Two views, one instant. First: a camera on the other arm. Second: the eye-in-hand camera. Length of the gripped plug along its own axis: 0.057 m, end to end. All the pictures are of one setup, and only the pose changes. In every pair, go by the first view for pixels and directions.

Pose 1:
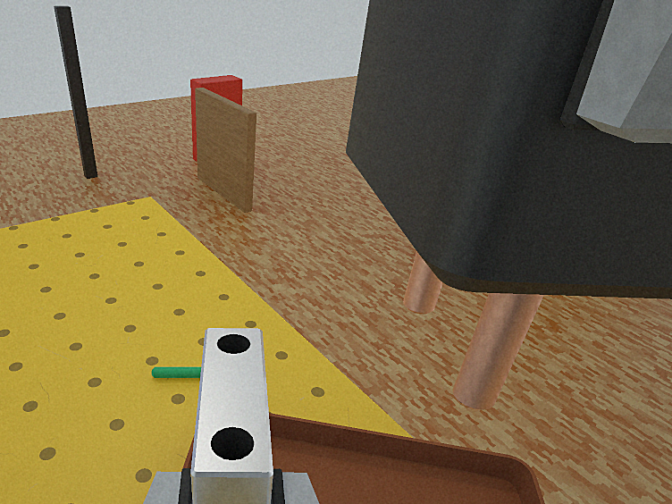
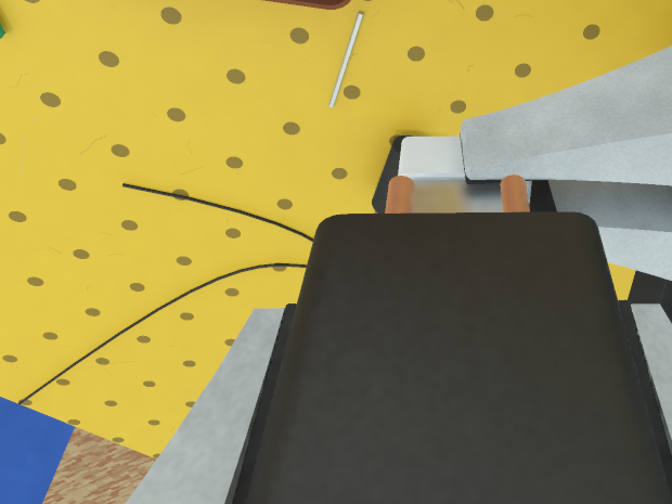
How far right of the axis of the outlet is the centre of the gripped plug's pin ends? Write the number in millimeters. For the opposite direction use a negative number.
25.0
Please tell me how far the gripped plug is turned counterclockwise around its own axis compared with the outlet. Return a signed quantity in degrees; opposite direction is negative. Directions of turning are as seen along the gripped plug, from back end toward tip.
0

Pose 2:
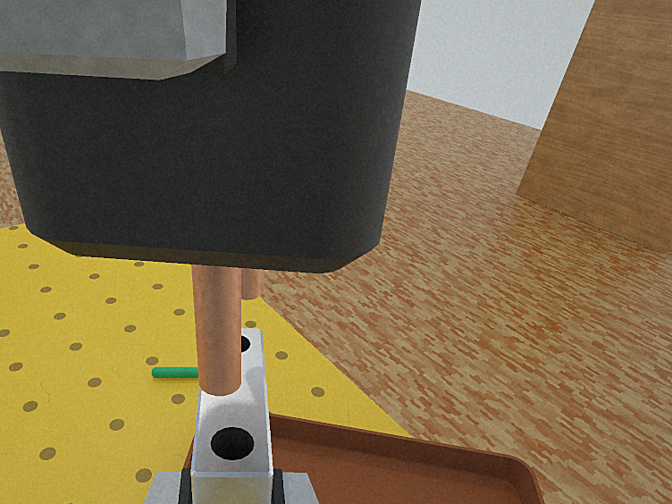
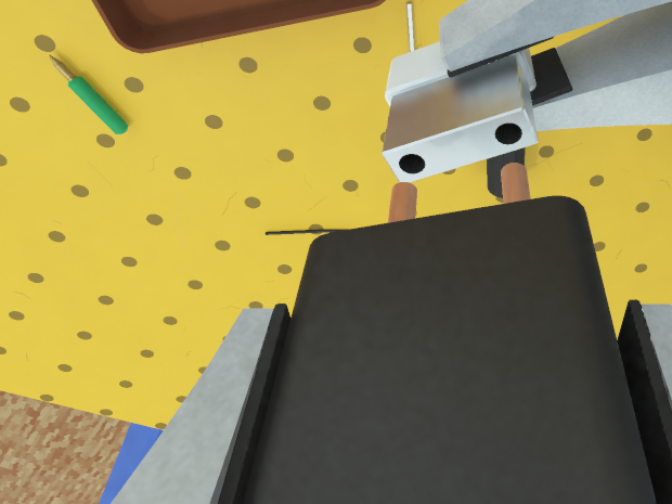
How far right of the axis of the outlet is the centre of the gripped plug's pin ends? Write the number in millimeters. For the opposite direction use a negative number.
0.2
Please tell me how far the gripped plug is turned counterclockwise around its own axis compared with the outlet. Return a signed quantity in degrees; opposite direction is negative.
-9
